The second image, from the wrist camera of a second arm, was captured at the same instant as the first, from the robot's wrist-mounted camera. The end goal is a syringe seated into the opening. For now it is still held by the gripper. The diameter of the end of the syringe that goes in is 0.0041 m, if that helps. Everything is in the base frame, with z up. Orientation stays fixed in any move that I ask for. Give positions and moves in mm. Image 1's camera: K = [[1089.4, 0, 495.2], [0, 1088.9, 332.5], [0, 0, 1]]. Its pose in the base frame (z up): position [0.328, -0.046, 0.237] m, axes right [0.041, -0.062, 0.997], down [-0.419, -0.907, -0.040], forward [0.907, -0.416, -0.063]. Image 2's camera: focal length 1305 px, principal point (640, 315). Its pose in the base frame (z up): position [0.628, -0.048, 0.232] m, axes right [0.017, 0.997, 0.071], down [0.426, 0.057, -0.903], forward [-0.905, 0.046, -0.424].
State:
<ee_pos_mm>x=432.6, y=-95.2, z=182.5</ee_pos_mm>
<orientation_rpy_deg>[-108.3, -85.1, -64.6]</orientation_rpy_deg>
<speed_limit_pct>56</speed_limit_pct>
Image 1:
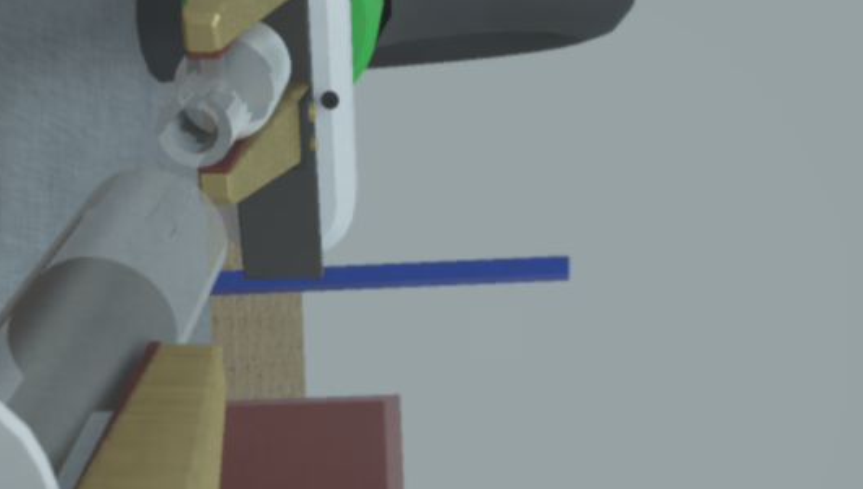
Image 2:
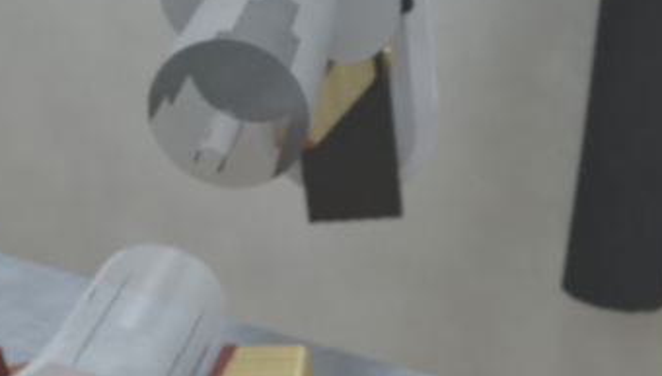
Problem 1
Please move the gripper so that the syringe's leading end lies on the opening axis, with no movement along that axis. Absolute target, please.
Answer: x=432.3, y=-93.1, z=179.5
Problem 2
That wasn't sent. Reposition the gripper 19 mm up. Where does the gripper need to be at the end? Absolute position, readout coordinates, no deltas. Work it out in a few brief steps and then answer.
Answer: Now at x=432.6, y=-95.2, z=182.5
Move by x=0.0, y=0.0, z=19.0
x: 432.6 + 0.0 = 432.6
y: -95.2 + 0.0 = -95.2
z: 182.5 + 19.0 = 201.5
Answer: x=432.6, y=-95.2, z=201.5
